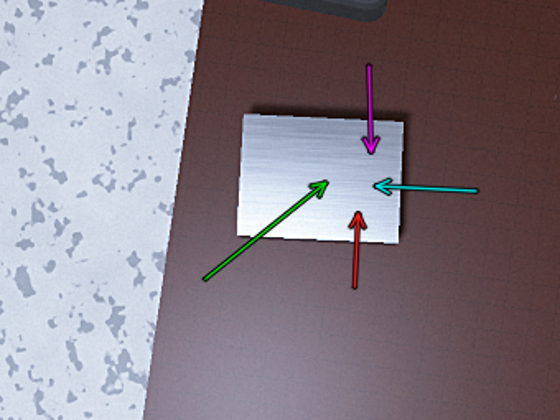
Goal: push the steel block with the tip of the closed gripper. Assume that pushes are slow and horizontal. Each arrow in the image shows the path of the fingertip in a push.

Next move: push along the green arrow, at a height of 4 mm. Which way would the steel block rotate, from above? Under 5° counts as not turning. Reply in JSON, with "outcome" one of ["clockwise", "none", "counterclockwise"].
{"outcome": "clockwise"}
